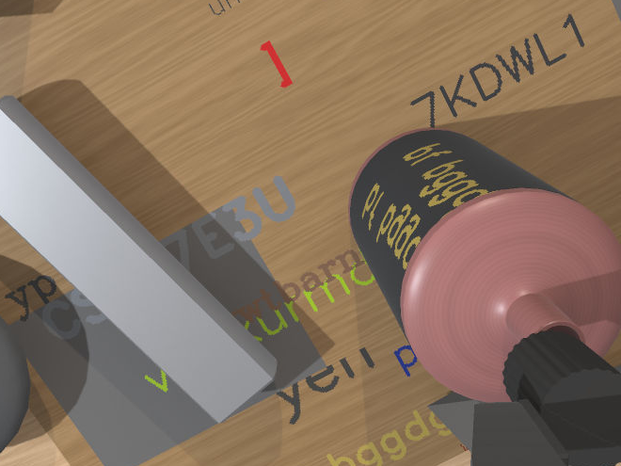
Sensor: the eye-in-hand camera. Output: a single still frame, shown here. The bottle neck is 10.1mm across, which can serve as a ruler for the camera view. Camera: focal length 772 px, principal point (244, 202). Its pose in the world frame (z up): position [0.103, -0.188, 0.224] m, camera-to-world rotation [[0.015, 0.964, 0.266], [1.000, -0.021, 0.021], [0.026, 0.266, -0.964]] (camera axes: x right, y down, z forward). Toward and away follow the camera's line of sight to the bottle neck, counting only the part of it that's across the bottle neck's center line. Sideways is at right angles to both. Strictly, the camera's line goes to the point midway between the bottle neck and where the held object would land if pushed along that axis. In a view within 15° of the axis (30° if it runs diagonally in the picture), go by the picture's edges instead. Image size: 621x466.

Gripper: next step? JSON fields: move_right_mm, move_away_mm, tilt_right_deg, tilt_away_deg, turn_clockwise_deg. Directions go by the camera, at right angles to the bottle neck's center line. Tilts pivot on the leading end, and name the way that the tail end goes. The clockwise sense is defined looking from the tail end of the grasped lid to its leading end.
{"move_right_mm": 4.6, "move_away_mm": -0.2, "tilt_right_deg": -2, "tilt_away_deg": 10, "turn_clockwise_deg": 0}

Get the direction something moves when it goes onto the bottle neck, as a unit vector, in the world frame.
[0.00, 0.00, -1.00]

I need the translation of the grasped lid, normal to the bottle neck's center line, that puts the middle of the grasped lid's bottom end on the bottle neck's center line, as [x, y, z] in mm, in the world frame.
[-3.2, 3.3, 0.0]

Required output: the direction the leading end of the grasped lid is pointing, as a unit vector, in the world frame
[0.15, 0.09, -0.99]
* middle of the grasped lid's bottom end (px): (549, 374)
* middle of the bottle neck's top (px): (558, 346)
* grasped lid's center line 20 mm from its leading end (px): (591, 418)
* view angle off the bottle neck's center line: 34°
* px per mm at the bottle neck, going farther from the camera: 4.8
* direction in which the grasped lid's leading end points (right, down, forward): [0.06, -0.12, 0.99]
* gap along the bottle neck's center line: 5 mm
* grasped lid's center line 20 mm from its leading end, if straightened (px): (601, 436)
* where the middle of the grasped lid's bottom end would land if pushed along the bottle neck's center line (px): (538, 362)
